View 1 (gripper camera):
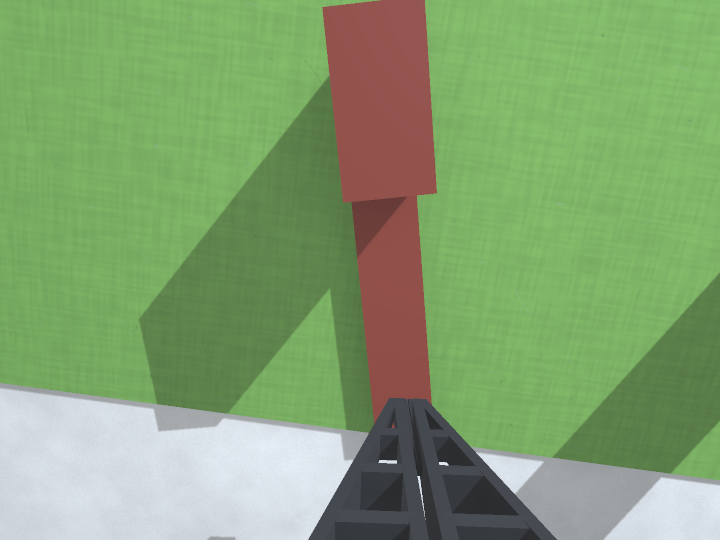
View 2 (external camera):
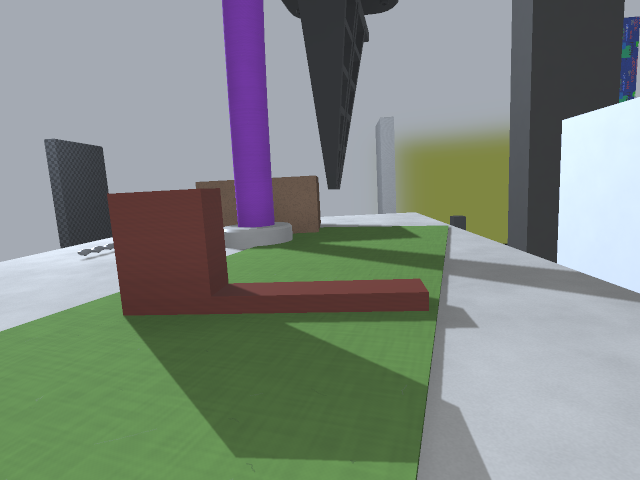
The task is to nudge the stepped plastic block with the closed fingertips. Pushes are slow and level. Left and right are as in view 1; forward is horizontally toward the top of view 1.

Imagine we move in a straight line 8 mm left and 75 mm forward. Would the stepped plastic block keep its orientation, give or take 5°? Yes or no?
Yes

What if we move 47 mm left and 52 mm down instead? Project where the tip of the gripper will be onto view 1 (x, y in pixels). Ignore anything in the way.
(288, 342)

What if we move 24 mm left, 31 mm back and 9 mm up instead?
(334, 503)
